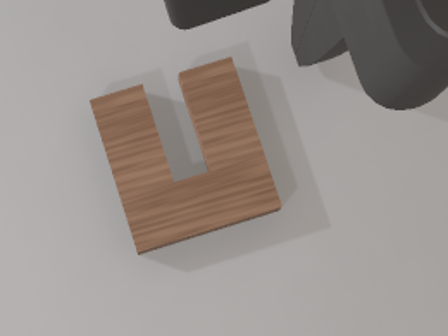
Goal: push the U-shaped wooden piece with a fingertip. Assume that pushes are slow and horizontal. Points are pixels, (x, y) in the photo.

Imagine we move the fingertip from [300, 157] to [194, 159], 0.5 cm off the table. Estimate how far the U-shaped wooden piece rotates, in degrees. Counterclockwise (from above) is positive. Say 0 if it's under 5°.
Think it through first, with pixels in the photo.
In the photo, it goes mostly left.
The center of mass is at [186, 161].
The push's line passes through the center of mass.
Pushing left, through the center of mass, slides it with almost no turn.
Answer: 0
